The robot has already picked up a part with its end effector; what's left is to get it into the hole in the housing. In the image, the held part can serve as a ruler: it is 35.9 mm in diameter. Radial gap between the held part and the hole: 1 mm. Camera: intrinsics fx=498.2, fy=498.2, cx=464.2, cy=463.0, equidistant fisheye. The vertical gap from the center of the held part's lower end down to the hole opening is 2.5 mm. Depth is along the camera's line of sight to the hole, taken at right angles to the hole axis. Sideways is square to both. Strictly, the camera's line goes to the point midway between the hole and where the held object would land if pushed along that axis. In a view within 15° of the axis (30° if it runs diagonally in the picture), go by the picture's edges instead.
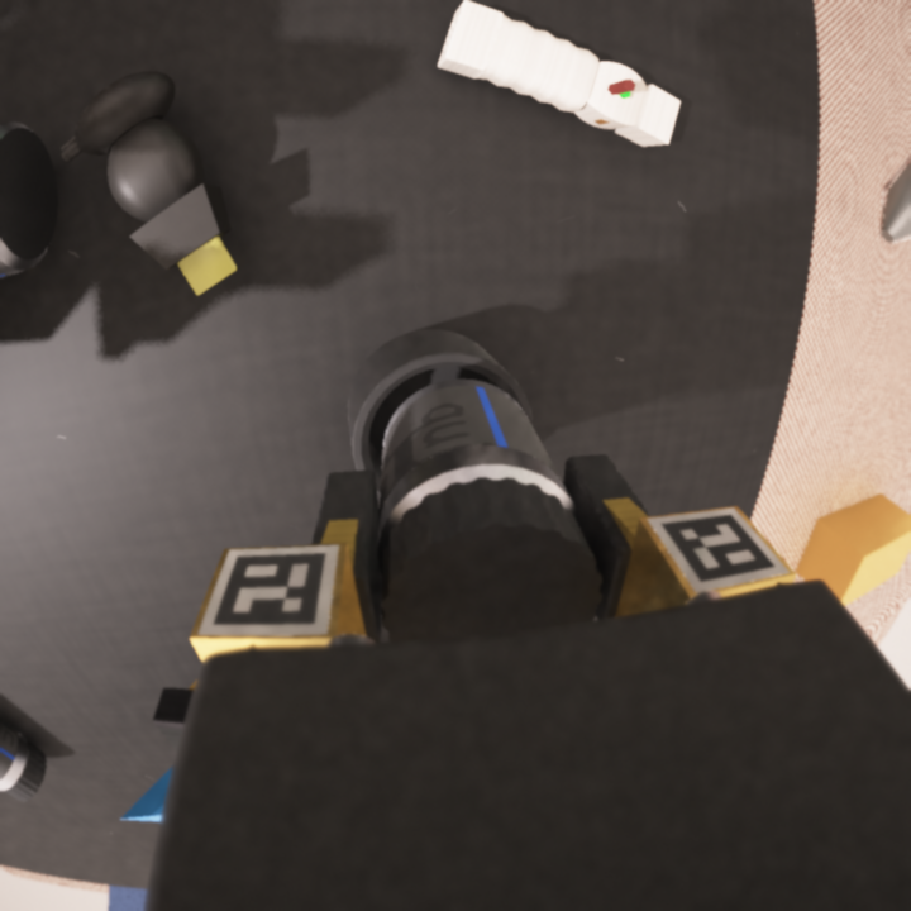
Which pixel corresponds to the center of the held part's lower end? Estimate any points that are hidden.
[458, 446]
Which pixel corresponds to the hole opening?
[446, 443]
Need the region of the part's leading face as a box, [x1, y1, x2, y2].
[392, 384, 522, 501]
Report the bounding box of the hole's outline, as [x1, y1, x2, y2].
[369, 369, 518, 507]
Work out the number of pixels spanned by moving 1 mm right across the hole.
4.1
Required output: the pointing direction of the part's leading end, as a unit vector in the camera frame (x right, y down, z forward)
[-0.11, -0.49, 0.86]
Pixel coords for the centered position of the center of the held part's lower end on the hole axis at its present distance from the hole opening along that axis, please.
[448, 447]
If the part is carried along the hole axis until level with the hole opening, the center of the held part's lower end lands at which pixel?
[455, 441]
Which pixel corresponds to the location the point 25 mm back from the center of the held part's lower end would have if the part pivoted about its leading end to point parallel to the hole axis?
[488, 502]
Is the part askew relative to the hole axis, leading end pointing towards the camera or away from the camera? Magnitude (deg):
3° away
